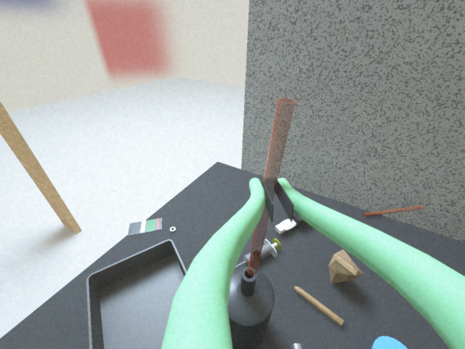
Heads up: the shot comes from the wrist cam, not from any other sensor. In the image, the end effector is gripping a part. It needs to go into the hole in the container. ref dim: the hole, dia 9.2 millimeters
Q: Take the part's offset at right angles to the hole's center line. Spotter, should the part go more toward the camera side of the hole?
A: No

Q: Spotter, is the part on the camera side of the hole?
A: Yes

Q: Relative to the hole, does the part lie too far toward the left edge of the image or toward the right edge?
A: It lies too far toward the right edge.

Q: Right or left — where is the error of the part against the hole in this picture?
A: Right

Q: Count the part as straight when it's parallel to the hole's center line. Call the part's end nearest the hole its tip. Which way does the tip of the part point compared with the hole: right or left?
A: Left

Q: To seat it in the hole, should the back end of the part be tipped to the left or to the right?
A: left

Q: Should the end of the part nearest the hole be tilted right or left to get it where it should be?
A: right
